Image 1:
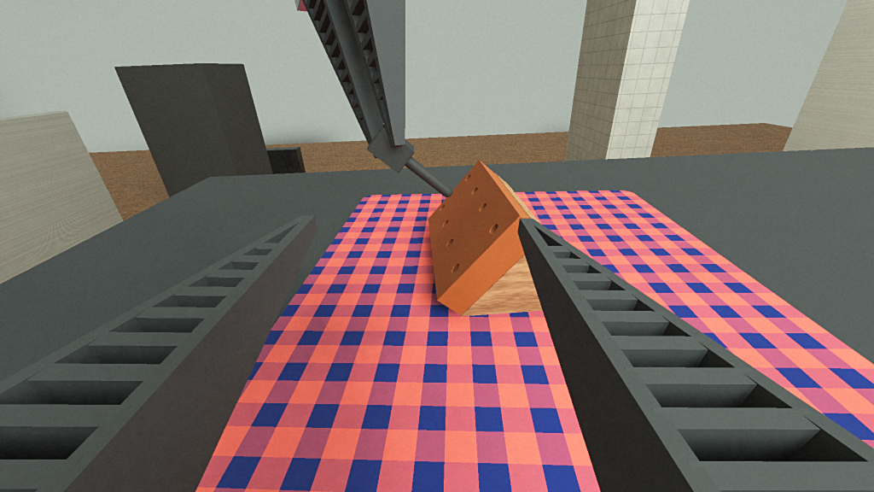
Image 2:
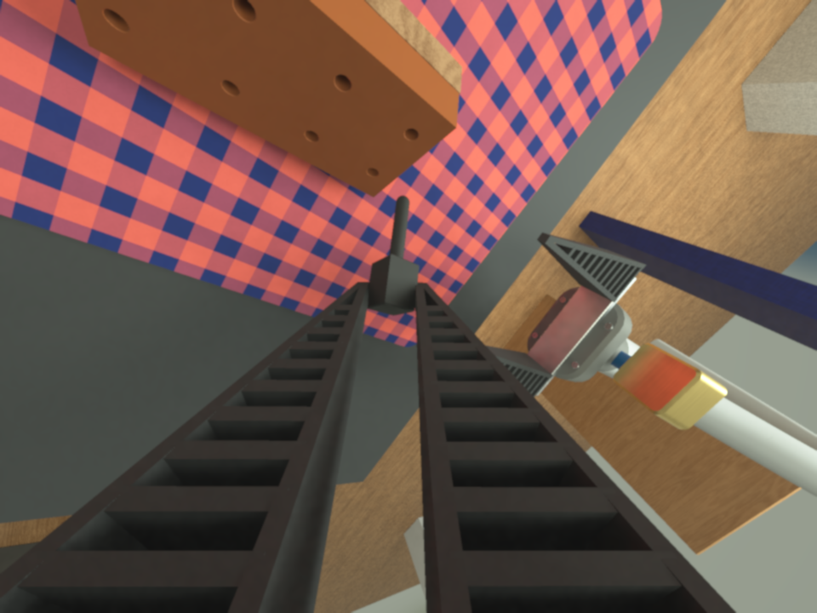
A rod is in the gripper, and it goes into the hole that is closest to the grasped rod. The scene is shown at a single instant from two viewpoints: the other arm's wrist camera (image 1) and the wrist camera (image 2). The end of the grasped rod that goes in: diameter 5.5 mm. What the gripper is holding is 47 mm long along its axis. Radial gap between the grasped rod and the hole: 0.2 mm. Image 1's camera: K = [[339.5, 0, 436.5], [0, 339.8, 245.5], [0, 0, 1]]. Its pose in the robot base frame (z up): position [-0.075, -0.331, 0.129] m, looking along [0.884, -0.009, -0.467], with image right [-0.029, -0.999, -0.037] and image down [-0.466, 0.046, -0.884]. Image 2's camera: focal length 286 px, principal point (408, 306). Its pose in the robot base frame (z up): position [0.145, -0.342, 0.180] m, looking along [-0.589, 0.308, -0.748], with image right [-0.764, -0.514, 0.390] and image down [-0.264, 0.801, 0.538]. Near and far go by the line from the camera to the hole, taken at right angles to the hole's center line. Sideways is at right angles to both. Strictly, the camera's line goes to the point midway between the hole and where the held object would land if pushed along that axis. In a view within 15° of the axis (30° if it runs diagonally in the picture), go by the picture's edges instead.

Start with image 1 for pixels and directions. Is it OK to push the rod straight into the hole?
Yes. It's lined up and straight, so push it straight in.
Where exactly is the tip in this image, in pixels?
(451, 195)
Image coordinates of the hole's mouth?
(493, 228)
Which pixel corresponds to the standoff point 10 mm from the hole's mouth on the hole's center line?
(480, 218)
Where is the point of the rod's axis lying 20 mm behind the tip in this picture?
(420, 171)
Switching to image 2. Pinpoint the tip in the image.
(403, 196)
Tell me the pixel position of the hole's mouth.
(411, 134)
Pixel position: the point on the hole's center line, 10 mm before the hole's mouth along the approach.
(409, 154)
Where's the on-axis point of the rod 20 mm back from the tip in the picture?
(398, 242)
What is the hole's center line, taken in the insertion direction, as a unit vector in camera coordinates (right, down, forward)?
[0.10, -0.96, 0.25]
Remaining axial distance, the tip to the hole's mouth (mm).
30.6 mm
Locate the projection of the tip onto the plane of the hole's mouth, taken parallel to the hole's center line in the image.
(411, 134)
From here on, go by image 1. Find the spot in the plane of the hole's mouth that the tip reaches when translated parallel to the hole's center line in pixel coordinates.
(493, 228)
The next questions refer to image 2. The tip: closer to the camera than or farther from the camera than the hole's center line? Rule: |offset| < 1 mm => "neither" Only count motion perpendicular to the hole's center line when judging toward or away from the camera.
neither
